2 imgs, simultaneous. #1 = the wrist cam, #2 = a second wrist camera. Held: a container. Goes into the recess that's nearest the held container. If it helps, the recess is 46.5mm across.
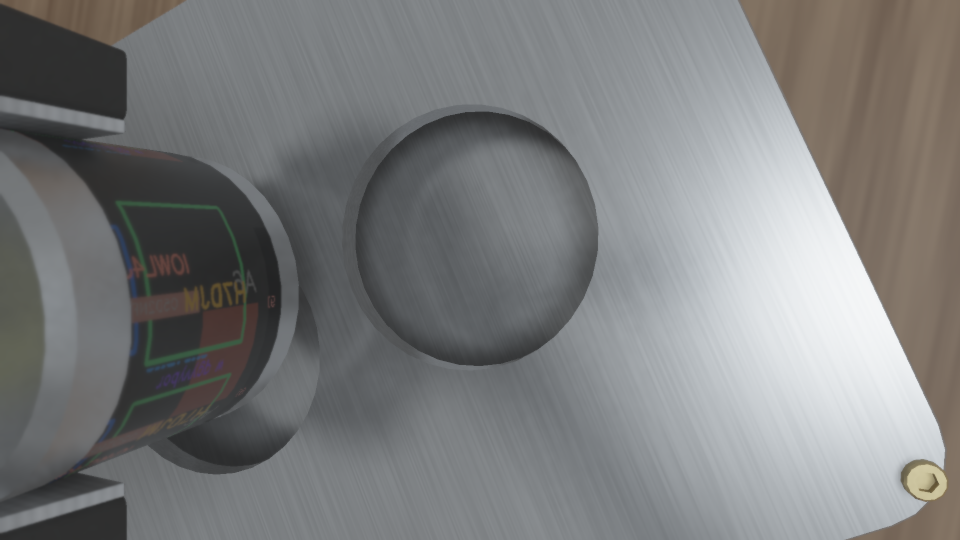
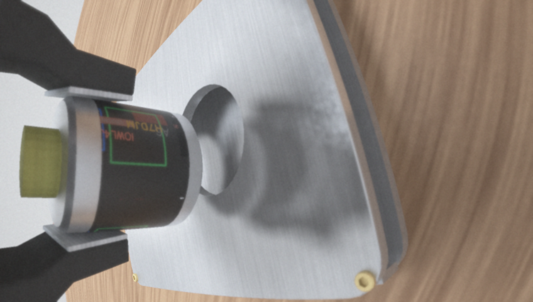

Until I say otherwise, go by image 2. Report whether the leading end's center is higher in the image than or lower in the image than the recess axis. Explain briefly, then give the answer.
Leading end at [171, 169], recess at [205, 139]
Gap along the axis ≈ 12.6 mm
Pushed straight in, it lands at [197, 169]
Its miss has a component of 29.5 px down in the image
Scale that way ≈ 2.38 px/mm
Offset = 29.5 / 2.38 = 12.4 mm
Answer: Lower
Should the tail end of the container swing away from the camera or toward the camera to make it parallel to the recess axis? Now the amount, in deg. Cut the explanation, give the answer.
3° away
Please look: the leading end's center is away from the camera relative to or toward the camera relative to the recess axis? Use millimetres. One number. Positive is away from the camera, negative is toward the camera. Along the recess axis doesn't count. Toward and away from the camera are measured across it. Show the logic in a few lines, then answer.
Image 2: leading end at [171, 169], recess at [205, 139]
Image 1: leading end at [189, 288], recess at [209, 353]
Let g be the gap along the axis, d the offset away from image 2's camera, and s the offset downward in image 2
s ≈ 12.4 mm
In image 2 it looks 13.3 mm out along the axis: 0.81 g + 0.58 d - 0.04 s = 13.3
In image 1 it looks 1.5 mm out along the axis: 0.58 g - 0.81 d - 0.08 s = 1.5
Solving: g = 12.7 mm, d = 6.0 mm
Answer: +6.0
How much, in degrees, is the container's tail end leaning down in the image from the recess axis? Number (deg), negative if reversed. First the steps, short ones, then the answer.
Leading end at [171, 169]
50 mm back along its center line: [48, 163]
If it were straight, that would be at [47, 170]
The difference has a component of 7.4 px up in the image
At about 3.06 px/mm, that's 7.4 / 3.06 = 2.4 mm
Its tail end leans asin(2.4 / 50) = 3° that way, so its leading end points down in the image
Answer: -3
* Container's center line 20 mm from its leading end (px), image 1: [98, 298]
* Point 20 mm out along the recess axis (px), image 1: [135, 367]
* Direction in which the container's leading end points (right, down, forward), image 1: [0.29, -0.05, 0.96]
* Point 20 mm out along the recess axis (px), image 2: [163, 137]
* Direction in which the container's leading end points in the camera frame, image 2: [0.64, 0.07, 0.76]
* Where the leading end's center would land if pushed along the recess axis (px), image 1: [232, 286]
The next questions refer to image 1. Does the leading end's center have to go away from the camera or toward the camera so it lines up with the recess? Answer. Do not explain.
Away
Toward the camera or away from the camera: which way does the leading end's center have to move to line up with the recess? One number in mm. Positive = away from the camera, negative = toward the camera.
+6.4
